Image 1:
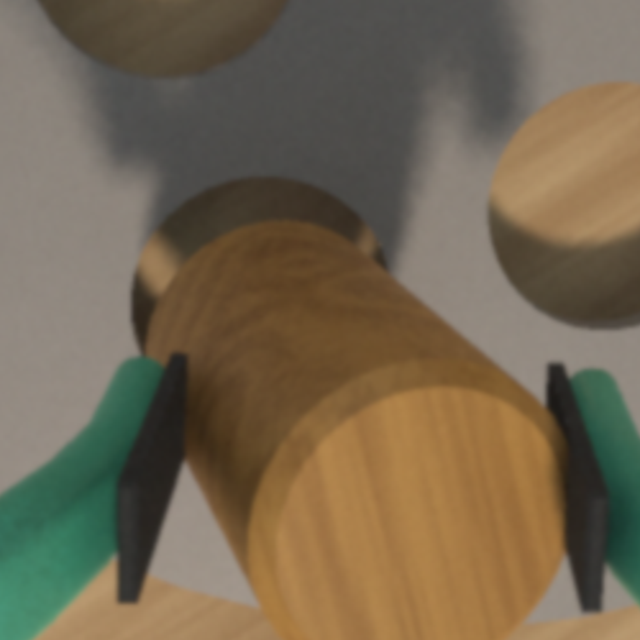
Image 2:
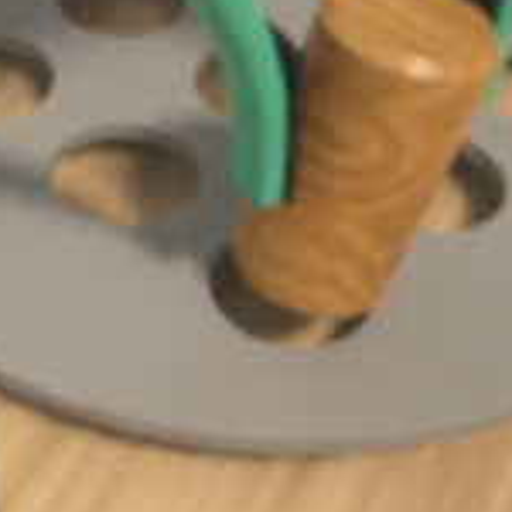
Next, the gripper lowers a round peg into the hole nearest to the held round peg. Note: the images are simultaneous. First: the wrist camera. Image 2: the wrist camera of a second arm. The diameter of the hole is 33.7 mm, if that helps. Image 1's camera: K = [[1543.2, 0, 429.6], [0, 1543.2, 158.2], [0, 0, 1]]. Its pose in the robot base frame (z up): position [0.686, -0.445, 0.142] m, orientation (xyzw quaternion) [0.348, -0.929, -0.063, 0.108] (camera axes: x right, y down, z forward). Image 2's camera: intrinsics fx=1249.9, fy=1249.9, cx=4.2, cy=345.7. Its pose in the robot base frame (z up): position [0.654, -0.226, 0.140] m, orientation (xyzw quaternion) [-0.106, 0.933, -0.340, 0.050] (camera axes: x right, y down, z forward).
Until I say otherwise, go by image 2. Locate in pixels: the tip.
(306, 268)
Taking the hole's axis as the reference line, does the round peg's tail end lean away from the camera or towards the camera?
away
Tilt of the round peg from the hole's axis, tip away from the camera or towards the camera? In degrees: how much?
towards, 7°
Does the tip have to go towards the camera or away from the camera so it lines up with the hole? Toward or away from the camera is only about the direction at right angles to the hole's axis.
away
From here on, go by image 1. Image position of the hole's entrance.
(263, 304)
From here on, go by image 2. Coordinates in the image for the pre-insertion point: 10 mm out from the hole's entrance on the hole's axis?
(298, 251)
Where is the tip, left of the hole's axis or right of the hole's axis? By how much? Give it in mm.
right, 2.3 mm
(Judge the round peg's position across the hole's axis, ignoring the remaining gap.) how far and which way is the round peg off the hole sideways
2.3 mm right
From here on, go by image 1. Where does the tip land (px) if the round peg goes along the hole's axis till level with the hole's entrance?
(267, 324)
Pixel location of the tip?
(270, 341)
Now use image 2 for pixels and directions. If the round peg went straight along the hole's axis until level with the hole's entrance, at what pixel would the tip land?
(300, 292)
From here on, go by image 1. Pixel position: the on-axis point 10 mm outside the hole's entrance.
(267, 327)
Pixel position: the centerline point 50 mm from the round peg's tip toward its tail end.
(399, 501)
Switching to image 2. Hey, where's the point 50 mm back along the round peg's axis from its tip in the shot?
(399, 53)
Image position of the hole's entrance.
(290, 285)
